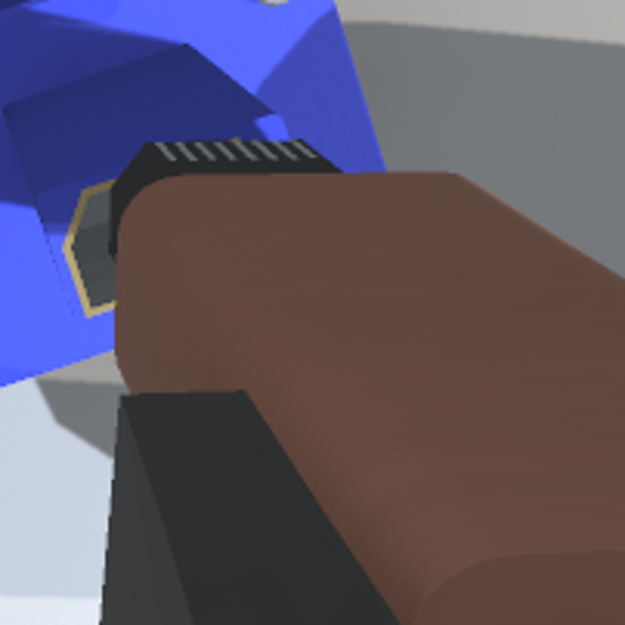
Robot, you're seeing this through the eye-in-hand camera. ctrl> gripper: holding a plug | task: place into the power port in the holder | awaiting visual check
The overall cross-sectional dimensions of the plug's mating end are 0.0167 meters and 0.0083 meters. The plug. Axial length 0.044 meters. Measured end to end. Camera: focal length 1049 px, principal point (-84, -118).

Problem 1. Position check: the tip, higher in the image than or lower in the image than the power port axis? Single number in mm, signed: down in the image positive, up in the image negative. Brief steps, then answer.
Tip at (221, 194), power port at (179, 222)
Gap along the axis ≈ 2.7 mm
Pushed straight in, it lands at (210, 181)
Its miss has a component of 40.7 px up in the image
Scale that way ≈ 12.81 px/mm
Offset = 40.7 / 12.81 = 3.2 mm
Answer: -3.2
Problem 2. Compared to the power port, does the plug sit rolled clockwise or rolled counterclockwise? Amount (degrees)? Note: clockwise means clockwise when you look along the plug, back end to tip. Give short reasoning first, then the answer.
Across its tip, its midline runs from (109, 196) to (331, 192)
Matched to the power port, that would run from (114, 232) to (326, 156)
So it's rolled about 19° clockwise
Answer: Clockwise, 19 degrees
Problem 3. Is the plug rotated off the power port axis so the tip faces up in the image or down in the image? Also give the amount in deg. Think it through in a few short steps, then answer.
Tip at (221, 194)
30 mm back along its center line: (460, 457)
If it were straight, that would be at (430, 442)
The difference has a component of 15.6 px down in the image
At about 21.3 px/mm, that's 15.6 / 21.3 = 0.7 mm
Its back end leans asin(0.7 / 30) = 1° that way, so its tip points up in the image
Answer: Up, 1 degree
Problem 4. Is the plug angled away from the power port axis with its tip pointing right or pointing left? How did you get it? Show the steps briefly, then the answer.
Tip at (221, 194)
30 mm back along its center line: (460, 457)
If it were straight, that would be at (430, 442)
The difference has a component of 31.5 px right
At about 21.99 px/mm, that's 31.5 / 21.99 = 1.4 mm
Its back end leans asin(1.4 / 30) = 3° that way, so its tip points left
Answer: Left
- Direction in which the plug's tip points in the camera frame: [-0.07, -0.10, 0.99]
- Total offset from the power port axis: 3.9 mm
